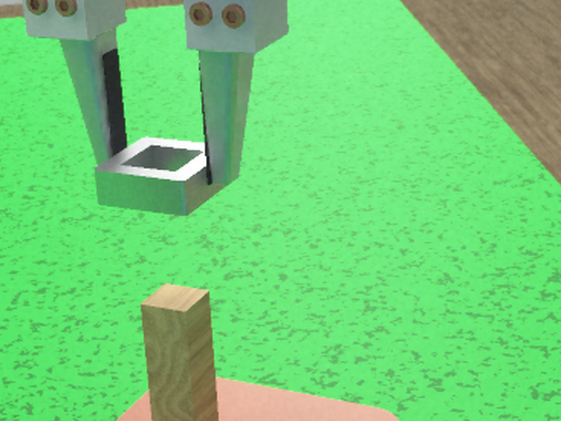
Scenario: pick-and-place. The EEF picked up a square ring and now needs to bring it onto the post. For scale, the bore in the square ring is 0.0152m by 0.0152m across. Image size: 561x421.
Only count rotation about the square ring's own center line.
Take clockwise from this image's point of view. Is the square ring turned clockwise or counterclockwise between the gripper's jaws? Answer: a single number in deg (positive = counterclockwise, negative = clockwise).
0.0
